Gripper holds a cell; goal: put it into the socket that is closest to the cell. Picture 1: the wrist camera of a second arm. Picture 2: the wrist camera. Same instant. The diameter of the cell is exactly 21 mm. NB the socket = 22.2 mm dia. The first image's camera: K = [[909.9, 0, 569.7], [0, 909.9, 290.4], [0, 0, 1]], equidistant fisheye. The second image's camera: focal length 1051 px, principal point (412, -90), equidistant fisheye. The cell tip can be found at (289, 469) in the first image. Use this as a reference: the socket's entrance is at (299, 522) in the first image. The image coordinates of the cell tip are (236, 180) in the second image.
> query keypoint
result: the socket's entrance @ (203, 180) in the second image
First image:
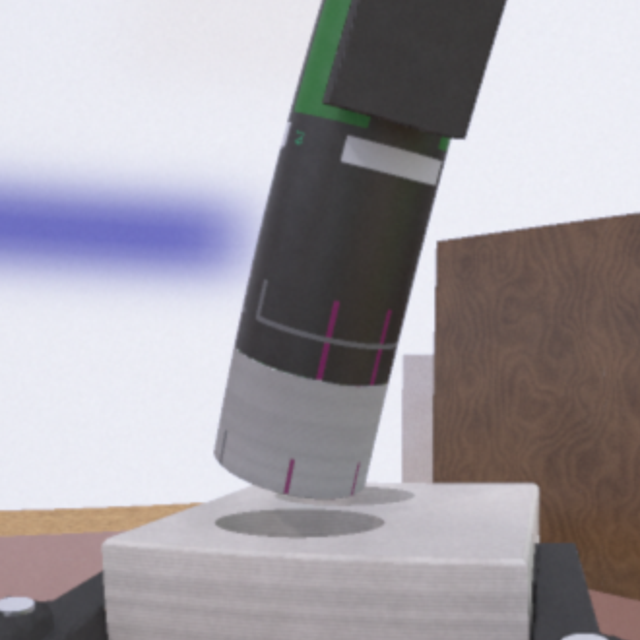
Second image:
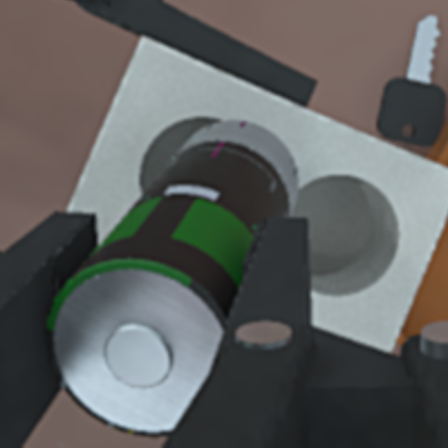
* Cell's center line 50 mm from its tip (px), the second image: (177, 286)

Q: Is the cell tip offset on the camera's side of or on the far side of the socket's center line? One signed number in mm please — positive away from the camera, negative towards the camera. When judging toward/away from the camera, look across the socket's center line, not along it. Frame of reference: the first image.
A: 5

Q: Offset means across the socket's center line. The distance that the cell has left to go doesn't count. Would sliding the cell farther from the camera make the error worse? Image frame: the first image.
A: Yes
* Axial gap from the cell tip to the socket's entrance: 6 mm
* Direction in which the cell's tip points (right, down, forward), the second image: [-0.02, -0.01, 1.00]

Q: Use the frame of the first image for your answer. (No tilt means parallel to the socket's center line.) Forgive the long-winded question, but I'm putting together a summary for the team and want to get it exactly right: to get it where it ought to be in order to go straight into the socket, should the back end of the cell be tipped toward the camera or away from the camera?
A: Away

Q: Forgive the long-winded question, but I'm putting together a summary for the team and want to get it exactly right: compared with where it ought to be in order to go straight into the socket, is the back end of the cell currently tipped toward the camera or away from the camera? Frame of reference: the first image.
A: Toward

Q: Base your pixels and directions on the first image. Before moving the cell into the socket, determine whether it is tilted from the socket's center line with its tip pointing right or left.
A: Left

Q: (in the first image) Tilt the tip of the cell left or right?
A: Right
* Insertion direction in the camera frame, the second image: [-0.27, 0.16, 0.95]
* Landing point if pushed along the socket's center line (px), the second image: (233, 176)
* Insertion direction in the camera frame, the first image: [0.00, 1.00, -0.08]
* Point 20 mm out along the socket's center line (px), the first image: (297, 367)
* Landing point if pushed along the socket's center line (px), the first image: (290, 515)
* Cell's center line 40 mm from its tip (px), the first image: (357, 175)
